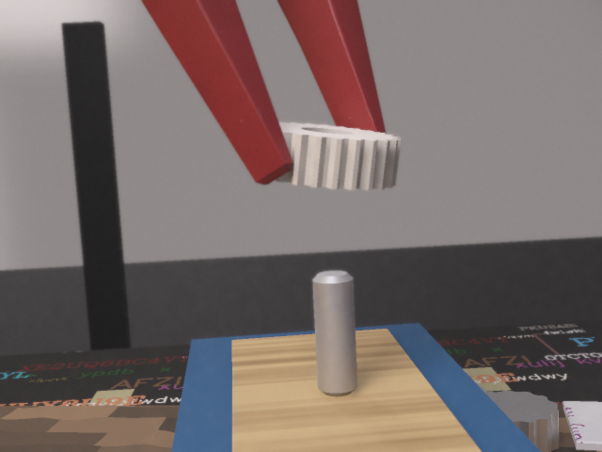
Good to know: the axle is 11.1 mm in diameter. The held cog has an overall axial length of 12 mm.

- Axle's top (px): (332, 273)
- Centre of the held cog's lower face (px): (322, 176)
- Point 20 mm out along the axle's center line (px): (329, 200)
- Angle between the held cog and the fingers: 34°
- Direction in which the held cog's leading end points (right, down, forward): [-0.09, 0.97, 0.21]
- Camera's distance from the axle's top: 21.0 cm
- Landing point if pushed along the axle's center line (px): (327, 275)

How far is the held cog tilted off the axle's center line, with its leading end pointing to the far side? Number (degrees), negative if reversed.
4

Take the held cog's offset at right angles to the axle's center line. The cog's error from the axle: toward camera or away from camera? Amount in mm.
Toward camera, 2.2 mm.

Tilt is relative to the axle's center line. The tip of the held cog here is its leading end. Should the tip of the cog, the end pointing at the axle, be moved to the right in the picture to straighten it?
Yes

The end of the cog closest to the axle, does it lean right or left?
It leans left.

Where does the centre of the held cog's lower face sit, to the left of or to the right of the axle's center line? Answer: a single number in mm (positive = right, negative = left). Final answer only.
-1.5

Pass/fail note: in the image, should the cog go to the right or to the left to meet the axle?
To the right
